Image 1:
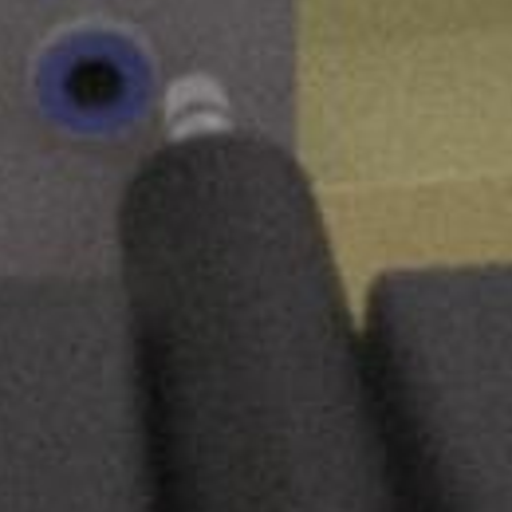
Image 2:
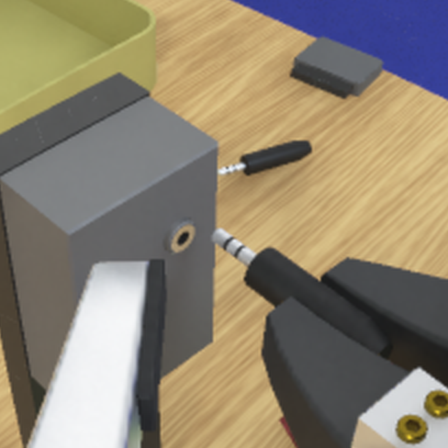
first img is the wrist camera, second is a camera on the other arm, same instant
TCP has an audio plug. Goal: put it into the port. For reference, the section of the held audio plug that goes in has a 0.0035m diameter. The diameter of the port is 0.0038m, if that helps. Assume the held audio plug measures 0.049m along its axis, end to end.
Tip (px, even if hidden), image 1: x=194, y=98
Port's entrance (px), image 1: x=94, y=84
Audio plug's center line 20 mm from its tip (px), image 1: x=229, y=279
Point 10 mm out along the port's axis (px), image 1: x=98, y=158
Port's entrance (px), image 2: x=183, y=238
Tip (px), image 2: x=215, y=233
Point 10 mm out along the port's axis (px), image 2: x=214, y=261
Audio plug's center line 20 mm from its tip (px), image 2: x=280, y=281
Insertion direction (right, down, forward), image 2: [-0.71, -0.54, 0.46]
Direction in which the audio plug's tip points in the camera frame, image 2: [-0.71, -0.54, 0.44]
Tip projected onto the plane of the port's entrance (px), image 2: x=201, y=223
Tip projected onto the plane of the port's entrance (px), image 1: x=188, y=66
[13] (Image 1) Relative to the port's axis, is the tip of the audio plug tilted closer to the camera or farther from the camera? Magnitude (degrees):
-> 1° closer
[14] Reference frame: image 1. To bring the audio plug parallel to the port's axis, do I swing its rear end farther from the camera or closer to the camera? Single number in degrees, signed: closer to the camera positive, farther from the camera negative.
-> +1
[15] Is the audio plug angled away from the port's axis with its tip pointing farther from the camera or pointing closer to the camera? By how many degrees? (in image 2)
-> 1° closer
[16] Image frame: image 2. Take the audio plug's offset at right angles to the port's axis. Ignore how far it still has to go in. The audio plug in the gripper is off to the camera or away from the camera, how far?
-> Away from the camera, 3 mm.
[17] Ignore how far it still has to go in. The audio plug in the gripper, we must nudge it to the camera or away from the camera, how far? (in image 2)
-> To the camera, 3 mm.
